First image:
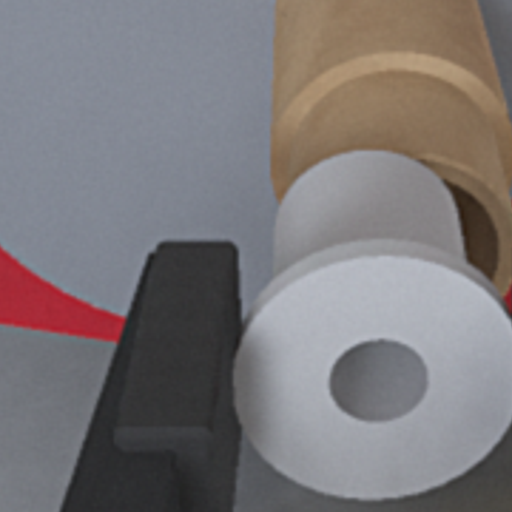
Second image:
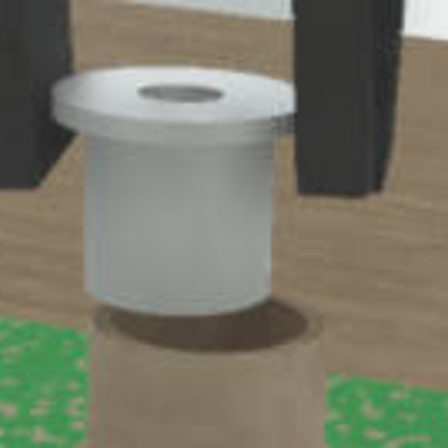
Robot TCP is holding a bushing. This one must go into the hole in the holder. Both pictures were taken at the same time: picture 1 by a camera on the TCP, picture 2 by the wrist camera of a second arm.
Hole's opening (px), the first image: (405, 256)
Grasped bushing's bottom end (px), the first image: (367, 231)
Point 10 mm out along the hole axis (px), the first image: (414, 334)
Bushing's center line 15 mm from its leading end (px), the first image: (376, 352)
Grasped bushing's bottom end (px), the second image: (177, 286)
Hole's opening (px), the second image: (209, 319)
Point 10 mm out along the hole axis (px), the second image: (212, 212)
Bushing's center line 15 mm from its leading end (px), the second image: (180, 126)
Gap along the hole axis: 1.5 mm
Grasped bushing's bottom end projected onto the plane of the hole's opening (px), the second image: (177, 302)
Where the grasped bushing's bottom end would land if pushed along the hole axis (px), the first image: (366, 220)

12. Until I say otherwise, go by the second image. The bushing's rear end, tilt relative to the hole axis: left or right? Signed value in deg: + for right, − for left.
0

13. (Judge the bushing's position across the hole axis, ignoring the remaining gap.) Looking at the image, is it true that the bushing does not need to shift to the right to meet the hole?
No

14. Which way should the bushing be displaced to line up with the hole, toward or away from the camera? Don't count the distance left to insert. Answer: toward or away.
toward

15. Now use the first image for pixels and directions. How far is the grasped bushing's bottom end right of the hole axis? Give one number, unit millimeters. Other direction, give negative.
-3.2
